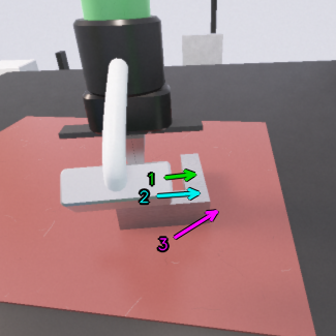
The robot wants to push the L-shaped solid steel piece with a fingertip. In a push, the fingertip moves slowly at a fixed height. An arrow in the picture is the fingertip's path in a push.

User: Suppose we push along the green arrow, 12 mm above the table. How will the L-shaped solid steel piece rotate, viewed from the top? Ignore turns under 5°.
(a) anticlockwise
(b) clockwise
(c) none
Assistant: b
